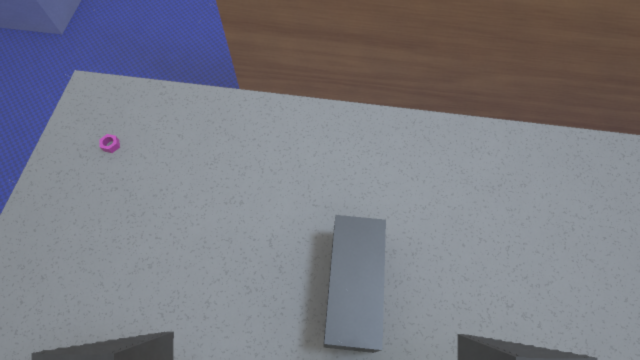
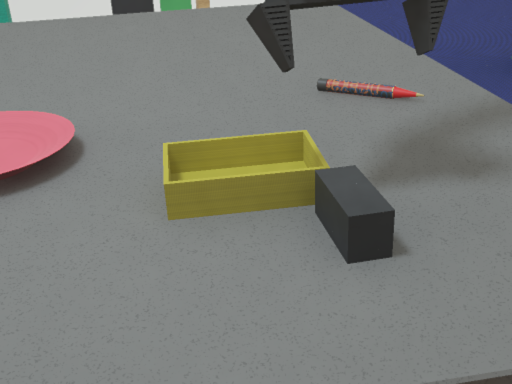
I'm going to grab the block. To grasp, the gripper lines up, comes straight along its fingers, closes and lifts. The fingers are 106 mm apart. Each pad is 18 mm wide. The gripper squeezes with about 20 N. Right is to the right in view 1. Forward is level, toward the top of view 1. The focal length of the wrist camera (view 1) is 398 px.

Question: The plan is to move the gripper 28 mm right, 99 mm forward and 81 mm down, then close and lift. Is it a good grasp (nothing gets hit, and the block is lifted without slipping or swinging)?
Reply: No.

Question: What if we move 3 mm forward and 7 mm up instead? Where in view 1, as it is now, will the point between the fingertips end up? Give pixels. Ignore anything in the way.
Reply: [315, 346]

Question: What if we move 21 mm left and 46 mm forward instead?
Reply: [266, 238]
